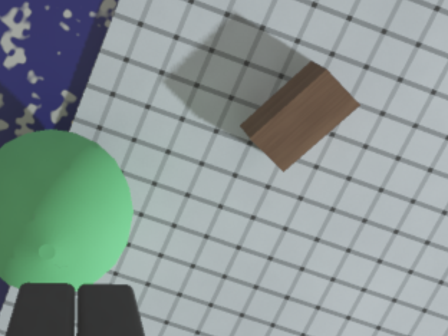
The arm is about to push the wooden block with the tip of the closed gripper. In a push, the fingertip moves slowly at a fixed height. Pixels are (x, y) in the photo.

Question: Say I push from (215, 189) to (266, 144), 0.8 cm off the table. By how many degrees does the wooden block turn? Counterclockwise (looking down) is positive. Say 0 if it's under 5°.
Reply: 0
